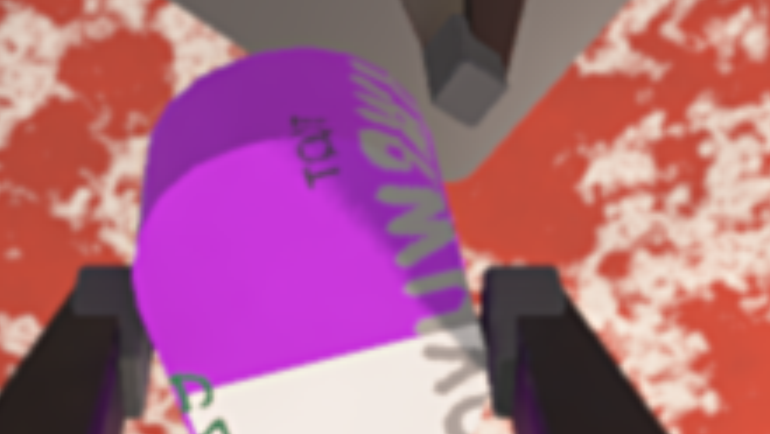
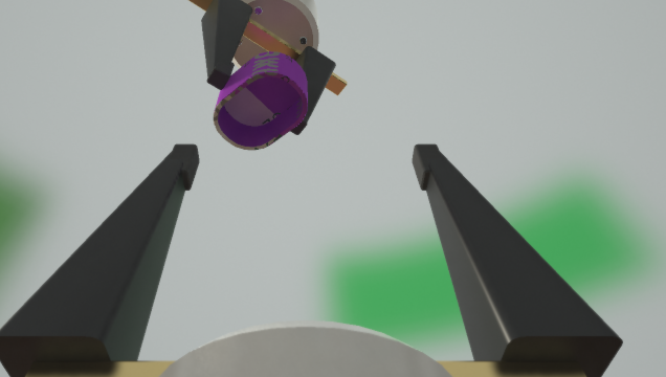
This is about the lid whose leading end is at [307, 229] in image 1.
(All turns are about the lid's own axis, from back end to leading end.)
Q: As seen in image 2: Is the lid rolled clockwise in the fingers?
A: yes
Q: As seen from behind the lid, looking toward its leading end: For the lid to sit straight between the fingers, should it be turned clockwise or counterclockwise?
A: clockwise
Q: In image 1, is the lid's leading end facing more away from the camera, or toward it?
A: away
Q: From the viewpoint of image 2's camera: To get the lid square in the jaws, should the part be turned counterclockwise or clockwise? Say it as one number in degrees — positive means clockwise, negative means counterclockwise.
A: -15
